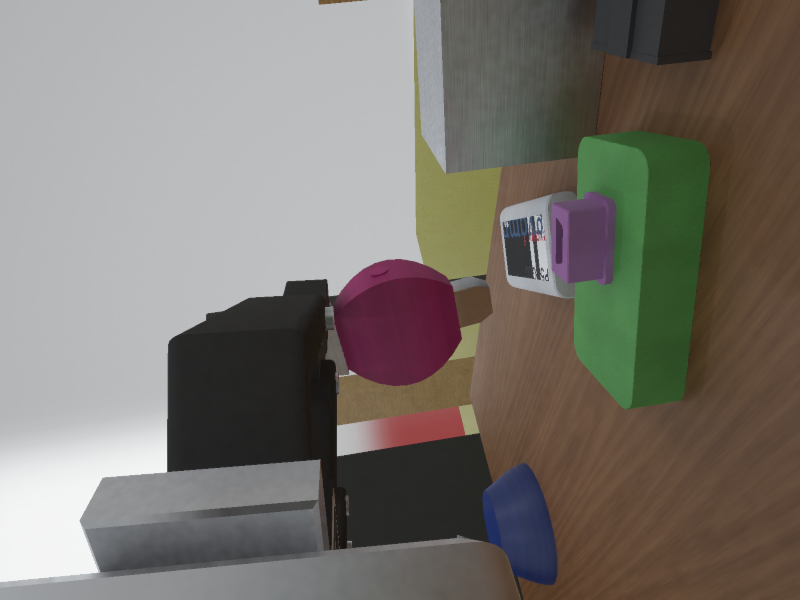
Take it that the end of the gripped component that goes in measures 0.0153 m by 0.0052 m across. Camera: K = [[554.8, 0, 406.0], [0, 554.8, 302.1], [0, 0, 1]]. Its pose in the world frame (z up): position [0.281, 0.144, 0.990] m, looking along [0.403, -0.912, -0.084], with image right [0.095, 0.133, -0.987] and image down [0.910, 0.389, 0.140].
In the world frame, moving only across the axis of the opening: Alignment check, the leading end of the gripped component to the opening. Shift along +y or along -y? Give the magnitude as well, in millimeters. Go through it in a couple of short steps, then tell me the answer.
Move toward the bottom of the picture ≈ -14.1 mm, along [0.93, 0.38, 0.00]
Move to the far side ≈ 13.0 mm, along [0.38, -0.93, 0.00]
y: -14.1 × 0.38 + 13.0 × -0.93 = -17.4 mm
So: 17.4 mm -y

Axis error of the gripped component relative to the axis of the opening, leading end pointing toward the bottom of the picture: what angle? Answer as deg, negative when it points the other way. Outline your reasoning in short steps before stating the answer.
Leading end at [489, 298]
30 mm back along its center line: [393, 324]
If it were straight, that would be at [390, 312]
The difference has a component of 11.9 px toward the bottom of the picture
At about 3.36 px/mm, that's 11.9 / 3.36 = 3.5 mm
Its tail end leans asin(3.5 / 30) = 7° that way, so its leading end points toward the top of the picture
So: -7

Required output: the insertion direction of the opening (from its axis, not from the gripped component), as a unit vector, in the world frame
[0.00, 0.00, -1.00]

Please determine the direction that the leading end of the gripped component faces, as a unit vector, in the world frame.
[-0.11, -0.04, -0.99]

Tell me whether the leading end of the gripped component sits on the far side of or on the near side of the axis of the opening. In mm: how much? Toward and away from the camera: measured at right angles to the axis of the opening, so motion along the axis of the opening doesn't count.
13.0 mm to the near side

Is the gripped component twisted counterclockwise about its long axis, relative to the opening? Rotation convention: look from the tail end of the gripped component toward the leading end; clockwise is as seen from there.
no

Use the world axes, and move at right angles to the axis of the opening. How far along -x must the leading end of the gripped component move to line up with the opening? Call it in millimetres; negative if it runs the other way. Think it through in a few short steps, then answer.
Move toward the bottom of the picture ≈ -14.1 mm, along [0.93, 0.38, 0.00]
Move to the far side ≈ 13.0 mm, along [0.38, -0.93, 0.00]
x: -14.1 × 0.93 + 13.0 × 0.38 = -8.2 mm
So: 8.2

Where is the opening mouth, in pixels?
[559, 243]

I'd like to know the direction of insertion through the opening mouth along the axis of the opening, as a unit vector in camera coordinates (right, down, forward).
[0.99, -0.14, 0.08]

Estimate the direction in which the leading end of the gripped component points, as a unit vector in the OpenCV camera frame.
[0.96, -0.26, 0.08]

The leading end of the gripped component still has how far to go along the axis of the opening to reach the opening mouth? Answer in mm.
28.6 mm

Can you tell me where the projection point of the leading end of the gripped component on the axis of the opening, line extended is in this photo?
[474, 254]

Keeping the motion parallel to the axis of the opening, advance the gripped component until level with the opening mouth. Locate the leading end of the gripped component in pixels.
[580, 285]

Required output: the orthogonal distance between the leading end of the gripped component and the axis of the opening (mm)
19.2
